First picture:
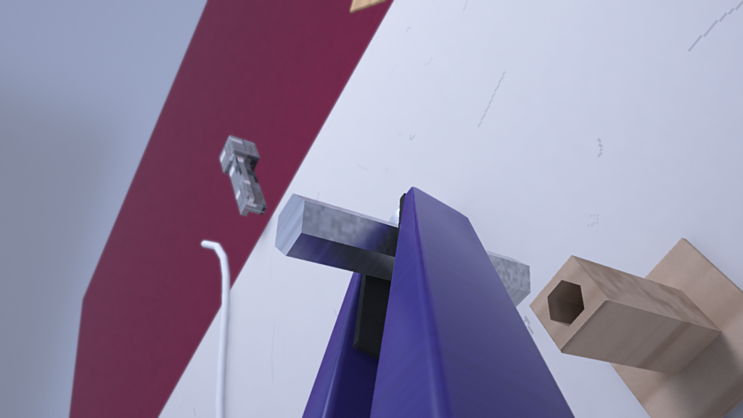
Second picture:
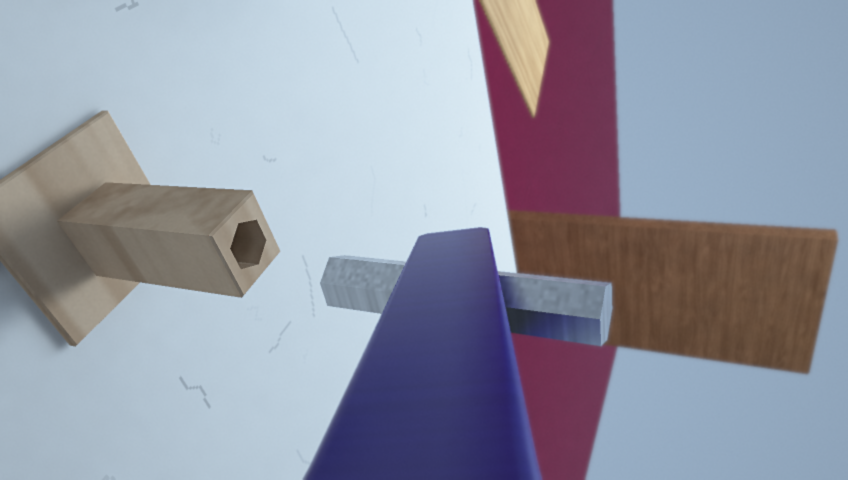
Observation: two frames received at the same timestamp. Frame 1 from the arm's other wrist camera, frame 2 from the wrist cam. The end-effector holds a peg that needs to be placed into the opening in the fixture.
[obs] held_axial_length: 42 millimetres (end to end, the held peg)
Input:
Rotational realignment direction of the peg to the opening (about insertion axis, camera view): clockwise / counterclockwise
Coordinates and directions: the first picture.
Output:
counterclockwise
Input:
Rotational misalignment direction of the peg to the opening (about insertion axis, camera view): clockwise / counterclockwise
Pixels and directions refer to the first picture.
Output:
clockwise
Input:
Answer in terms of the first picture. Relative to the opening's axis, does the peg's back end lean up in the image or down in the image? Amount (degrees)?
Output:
0°
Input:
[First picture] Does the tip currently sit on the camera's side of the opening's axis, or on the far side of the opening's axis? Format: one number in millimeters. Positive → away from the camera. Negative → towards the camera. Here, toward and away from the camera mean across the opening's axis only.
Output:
-4.2
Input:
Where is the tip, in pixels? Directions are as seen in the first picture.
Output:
(512,283)
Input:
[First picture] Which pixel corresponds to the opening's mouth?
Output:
(565,302)
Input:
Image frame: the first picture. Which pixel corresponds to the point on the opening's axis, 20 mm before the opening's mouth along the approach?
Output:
(488,282)
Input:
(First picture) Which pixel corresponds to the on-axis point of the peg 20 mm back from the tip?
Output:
(418,258)
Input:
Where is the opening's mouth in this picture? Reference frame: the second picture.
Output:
(248,244)
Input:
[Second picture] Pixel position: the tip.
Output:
(336,280)
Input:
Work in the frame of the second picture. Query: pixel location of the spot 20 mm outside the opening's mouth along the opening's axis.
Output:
(347,254)
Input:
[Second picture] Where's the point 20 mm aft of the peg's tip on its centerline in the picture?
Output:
(451,294)
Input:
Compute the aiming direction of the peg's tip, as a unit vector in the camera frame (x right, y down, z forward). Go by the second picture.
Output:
[-0.89, -0.08, 0.44]
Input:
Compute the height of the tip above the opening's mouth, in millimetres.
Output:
18.5
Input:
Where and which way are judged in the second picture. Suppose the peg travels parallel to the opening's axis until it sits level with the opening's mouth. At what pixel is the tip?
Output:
(245,268)
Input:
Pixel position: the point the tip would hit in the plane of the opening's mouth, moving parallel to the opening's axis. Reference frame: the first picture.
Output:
(584,302)
